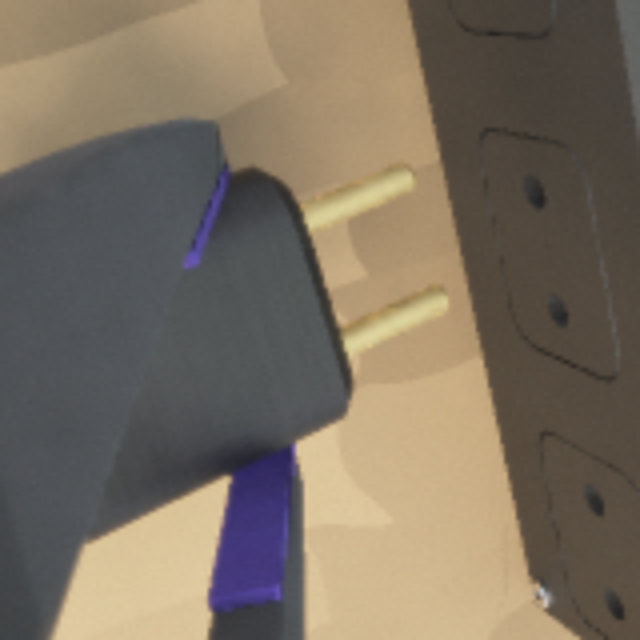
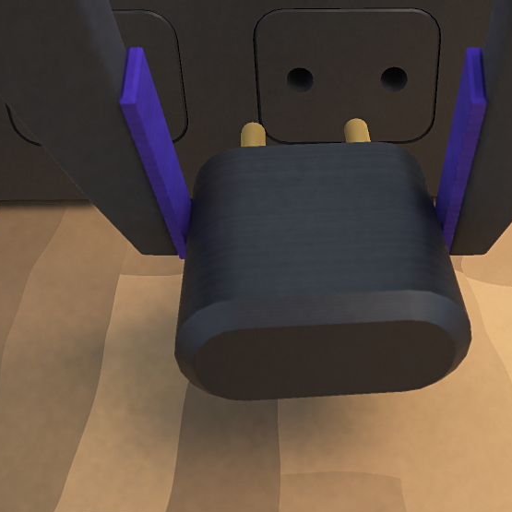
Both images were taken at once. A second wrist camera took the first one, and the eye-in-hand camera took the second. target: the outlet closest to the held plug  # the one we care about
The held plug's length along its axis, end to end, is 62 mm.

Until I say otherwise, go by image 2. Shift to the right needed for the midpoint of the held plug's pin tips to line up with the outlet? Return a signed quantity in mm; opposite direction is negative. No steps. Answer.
8
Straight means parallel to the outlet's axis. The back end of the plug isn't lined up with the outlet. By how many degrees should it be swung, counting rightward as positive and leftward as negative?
-4°
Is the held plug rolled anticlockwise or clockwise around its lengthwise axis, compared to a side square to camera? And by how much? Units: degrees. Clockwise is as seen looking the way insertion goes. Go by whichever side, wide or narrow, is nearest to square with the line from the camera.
3° clockwise
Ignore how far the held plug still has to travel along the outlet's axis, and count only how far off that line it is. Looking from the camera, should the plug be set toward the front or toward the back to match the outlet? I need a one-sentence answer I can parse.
It should be set toward the front.
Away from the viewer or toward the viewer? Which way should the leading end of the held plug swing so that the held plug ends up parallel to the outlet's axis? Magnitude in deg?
1° toward
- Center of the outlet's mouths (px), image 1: (546, 252)
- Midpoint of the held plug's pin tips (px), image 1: (426, 236)
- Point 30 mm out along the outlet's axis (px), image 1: (369, 320)
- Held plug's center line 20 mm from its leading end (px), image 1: (304, 291)
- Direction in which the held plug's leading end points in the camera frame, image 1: [0.86, -0.37, 0.36]
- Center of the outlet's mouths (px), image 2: (346, 79)
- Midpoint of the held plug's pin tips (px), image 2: (304, 129)
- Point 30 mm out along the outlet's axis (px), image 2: (351, 155)
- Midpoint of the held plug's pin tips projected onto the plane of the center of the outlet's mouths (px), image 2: (306, 86)
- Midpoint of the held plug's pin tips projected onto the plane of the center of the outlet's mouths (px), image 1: (530, 198)
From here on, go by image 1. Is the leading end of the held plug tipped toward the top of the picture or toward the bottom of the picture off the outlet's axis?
Up
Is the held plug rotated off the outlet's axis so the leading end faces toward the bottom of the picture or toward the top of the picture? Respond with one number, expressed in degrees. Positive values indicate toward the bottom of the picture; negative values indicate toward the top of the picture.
-4
